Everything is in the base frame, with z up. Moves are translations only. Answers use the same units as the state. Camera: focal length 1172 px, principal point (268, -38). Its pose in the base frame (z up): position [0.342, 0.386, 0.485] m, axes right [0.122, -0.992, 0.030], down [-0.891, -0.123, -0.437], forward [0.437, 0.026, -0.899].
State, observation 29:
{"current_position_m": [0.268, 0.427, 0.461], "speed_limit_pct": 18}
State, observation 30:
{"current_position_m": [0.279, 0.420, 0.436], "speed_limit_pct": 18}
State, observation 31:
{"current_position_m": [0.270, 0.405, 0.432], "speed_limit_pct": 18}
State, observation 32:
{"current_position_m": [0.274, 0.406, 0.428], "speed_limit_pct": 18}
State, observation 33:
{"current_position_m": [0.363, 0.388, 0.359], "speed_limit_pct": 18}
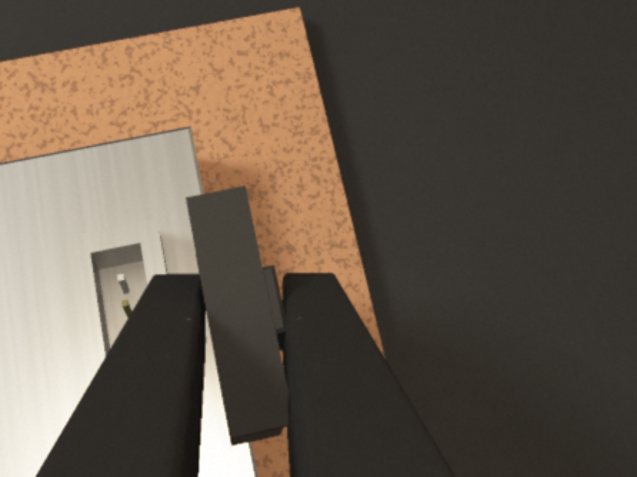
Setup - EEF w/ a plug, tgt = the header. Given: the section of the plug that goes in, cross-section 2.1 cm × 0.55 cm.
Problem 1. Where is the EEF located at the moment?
[0.363, 0.388, 0.359]

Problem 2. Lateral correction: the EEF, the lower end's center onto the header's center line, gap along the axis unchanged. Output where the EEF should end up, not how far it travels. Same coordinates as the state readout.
[0.362, 0.400, 0.359]

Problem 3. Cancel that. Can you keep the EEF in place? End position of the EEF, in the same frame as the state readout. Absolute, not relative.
[0.363, 0.388, 0.359]

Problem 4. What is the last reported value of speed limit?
18%
